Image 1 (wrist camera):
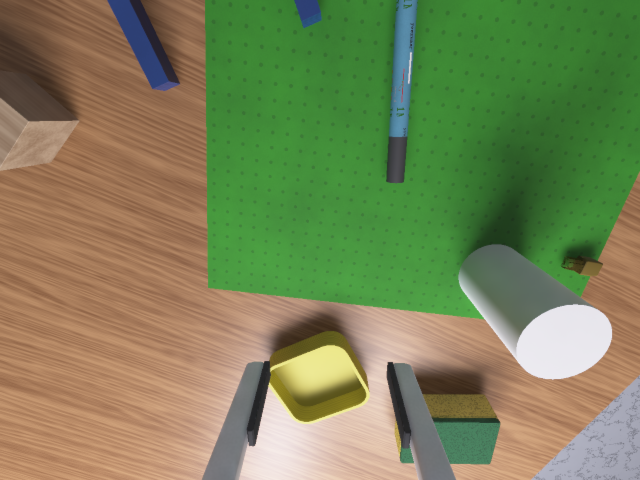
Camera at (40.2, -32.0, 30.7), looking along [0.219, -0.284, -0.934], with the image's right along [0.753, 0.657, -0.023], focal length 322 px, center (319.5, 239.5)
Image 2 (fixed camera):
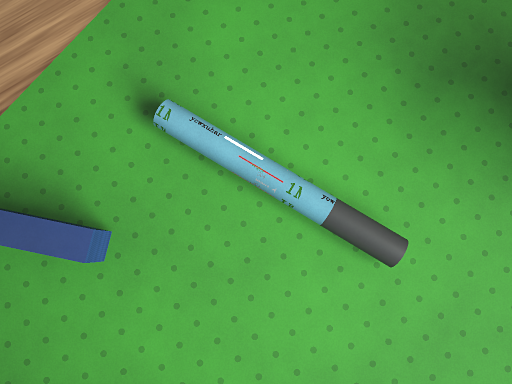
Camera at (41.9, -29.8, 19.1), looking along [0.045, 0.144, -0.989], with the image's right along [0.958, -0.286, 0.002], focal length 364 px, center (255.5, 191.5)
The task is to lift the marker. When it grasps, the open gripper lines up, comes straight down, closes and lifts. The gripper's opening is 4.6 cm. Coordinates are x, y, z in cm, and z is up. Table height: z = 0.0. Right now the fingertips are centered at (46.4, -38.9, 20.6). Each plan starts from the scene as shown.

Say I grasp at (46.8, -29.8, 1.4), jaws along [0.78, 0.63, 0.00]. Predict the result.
It slips out of the fingers as they lift.

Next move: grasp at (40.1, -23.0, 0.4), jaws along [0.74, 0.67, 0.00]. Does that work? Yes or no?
Yes

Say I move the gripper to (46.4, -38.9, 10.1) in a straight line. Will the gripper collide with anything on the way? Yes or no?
No

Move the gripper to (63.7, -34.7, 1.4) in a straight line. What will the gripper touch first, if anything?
The plastic cylinder

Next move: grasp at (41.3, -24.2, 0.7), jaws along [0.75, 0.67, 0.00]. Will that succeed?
Yes.

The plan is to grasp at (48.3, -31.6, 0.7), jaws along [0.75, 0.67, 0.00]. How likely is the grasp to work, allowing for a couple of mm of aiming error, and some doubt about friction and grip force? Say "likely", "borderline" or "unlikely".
likely

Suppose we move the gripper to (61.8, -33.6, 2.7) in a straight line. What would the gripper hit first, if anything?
The plastic cylinder

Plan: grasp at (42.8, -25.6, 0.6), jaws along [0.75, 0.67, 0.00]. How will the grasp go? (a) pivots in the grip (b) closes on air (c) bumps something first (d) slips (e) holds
e

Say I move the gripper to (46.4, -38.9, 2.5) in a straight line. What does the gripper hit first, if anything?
Nothing

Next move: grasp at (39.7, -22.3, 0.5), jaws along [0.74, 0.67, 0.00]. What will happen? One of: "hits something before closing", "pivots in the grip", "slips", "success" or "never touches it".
success

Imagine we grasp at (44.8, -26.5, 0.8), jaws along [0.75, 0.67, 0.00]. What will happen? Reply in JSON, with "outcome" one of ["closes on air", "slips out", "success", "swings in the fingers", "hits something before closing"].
{"outcome": "success"}
